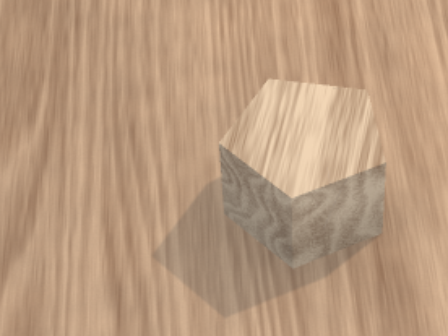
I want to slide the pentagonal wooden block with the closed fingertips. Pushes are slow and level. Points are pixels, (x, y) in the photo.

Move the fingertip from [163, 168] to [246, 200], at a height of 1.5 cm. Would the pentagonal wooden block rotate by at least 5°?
Yes.
